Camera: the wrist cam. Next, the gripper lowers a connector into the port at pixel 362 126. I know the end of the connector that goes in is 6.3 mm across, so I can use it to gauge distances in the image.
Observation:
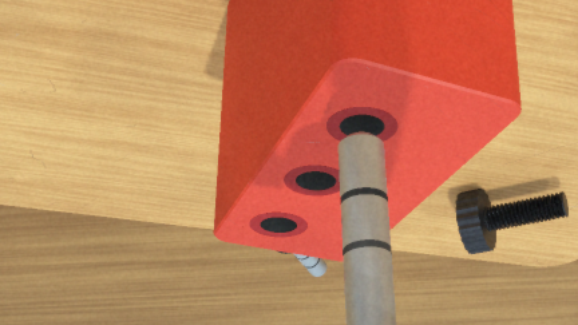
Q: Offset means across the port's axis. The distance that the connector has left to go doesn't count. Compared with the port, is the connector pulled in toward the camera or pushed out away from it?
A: Pulled in
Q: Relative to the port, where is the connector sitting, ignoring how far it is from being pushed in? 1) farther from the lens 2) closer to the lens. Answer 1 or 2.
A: 2
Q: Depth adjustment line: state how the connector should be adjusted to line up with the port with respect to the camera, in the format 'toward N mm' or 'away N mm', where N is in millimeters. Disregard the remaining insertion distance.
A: away 10.8 mm
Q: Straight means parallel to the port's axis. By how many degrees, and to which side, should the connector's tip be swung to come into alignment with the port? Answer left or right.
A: 3 degrees, right
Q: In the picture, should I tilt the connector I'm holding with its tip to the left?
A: No
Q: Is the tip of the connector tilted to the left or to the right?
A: The tip is tilted to the left.
